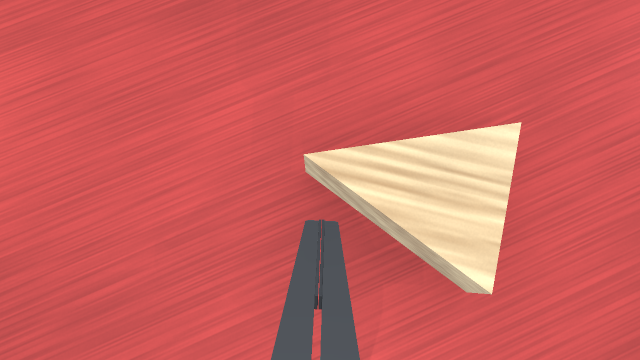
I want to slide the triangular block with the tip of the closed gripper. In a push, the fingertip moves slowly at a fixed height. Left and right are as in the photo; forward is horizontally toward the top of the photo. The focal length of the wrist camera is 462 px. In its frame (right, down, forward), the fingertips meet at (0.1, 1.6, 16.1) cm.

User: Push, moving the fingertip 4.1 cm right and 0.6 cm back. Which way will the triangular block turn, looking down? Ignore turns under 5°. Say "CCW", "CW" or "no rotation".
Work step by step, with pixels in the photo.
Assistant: The push goes from (321, 225) to (441, 242).
In the photo, it goes mostly right.
The center of mass is at (429, 194). Projected to the push's height, it's at (434, 190).
The push's line passes below the center of mass.
Pushing right, below the center of mass, turns it counterclockwise.
Answer: CCW
